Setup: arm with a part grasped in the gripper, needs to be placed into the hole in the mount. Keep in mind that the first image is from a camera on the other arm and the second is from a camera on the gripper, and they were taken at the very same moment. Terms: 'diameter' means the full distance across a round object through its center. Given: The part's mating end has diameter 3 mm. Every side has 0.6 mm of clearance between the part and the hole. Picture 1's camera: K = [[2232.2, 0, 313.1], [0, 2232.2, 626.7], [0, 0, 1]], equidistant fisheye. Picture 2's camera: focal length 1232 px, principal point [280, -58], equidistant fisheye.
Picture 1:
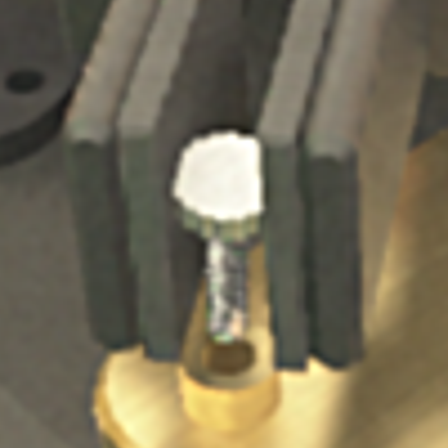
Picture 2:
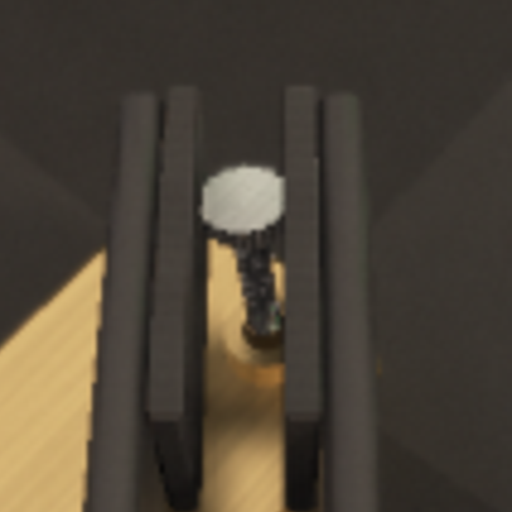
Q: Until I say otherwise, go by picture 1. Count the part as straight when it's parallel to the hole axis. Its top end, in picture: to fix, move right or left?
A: left
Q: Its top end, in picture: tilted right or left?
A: right
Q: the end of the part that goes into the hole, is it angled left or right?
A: left
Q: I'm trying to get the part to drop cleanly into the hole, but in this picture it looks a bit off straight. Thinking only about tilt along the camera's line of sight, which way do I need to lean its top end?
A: Away from the camera
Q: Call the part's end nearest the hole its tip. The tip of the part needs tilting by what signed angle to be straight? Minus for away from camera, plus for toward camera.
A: +11°
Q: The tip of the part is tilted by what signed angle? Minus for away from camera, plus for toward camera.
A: -11°
